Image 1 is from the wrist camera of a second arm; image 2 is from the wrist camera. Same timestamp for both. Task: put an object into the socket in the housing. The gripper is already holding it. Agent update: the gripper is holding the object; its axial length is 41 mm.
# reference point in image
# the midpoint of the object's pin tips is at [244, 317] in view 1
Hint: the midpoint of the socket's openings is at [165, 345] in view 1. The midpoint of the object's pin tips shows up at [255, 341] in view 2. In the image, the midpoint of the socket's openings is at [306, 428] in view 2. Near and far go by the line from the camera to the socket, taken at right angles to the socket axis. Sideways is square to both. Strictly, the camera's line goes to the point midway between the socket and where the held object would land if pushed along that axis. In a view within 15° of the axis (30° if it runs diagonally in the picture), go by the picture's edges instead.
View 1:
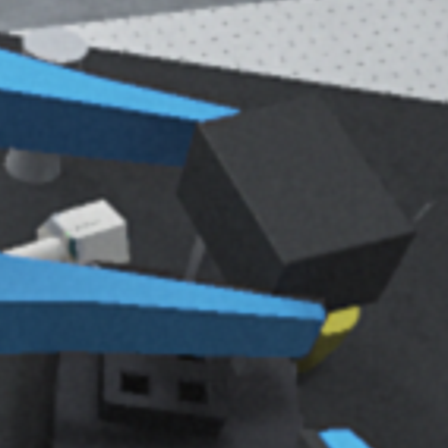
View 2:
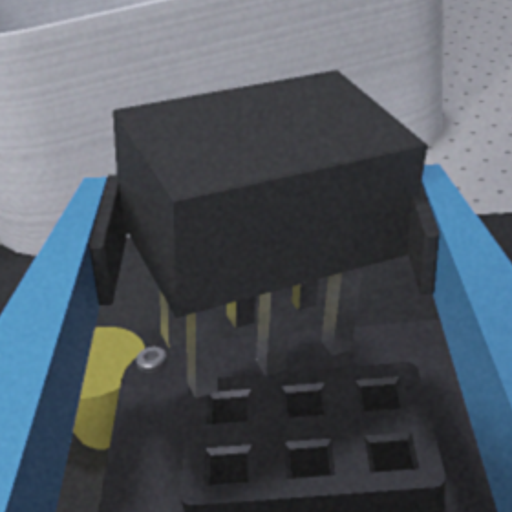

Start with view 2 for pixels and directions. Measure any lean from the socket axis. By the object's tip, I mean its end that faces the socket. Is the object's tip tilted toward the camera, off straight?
No.

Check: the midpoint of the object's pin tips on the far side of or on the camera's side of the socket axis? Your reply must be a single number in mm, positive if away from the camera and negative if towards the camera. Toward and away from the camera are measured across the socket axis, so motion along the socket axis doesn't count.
16

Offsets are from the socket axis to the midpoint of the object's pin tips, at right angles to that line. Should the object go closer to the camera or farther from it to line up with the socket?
Closer

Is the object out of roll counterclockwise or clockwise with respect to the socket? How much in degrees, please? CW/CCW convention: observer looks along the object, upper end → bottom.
Counterclockwise, 24°

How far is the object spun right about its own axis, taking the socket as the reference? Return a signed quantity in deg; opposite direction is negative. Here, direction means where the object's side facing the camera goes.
24

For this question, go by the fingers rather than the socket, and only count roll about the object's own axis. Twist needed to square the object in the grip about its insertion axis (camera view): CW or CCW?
CW

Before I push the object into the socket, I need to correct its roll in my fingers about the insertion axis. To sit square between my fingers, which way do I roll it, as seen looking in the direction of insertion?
Clockwise

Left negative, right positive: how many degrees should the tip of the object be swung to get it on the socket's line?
8°

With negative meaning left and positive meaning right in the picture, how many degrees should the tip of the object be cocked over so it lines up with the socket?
8°
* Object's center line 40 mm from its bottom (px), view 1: [301, 178]
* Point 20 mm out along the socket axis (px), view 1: [190, 274]
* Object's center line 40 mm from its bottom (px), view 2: [266, 132]
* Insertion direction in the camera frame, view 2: [0.12, 0.85, 0.51]
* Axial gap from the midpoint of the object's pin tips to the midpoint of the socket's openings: 5 mm
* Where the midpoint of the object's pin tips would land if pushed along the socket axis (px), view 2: [258, 362]
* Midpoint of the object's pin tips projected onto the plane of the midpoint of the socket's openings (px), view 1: [237, 332]

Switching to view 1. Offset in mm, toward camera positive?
-11 mm

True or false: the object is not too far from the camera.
False
